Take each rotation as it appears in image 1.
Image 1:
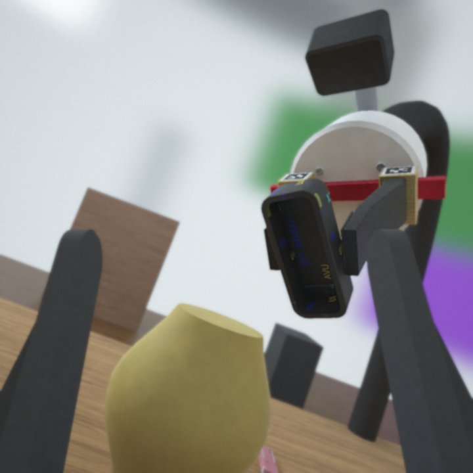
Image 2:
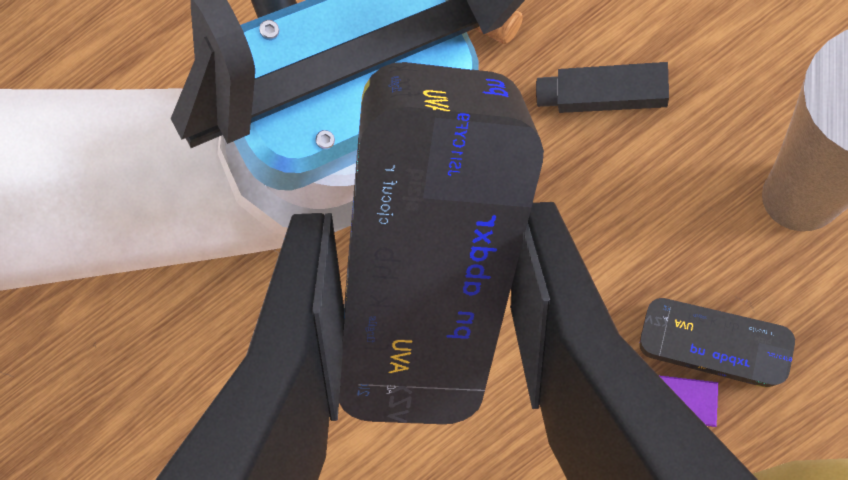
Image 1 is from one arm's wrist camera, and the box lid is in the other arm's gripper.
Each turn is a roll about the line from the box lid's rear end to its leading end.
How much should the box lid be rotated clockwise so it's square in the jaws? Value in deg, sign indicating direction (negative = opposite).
9
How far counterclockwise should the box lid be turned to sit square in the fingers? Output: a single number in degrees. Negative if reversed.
-9
